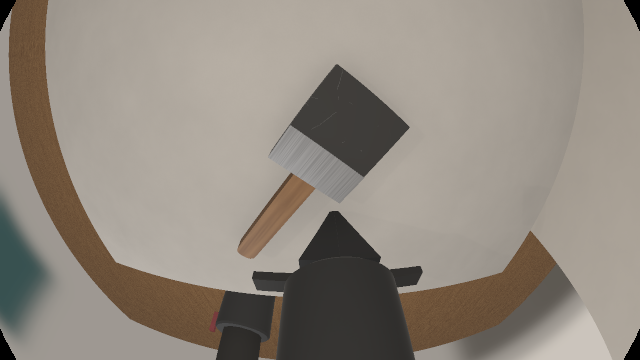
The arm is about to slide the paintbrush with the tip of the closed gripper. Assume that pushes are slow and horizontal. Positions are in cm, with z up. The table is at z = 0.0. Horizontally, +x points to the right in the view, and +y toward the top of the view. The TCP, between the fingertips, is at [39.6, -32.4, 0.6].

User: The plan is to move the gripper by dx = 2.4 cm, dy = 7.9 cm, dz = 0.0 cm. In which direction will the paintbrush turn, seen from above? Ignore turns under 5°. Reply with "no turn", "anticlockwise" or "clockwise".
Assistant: anticlockwise

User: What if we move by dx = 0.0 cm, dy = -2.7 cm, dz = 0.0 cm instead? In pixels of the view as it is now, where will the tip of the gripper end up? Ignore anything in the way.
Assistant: [332, 242]

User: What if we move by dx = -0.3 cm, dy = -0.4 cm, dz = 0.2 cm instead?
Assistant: [330, 223]

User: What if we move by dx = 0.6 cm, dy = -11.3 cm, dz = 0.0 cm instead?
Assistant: [334, 293]
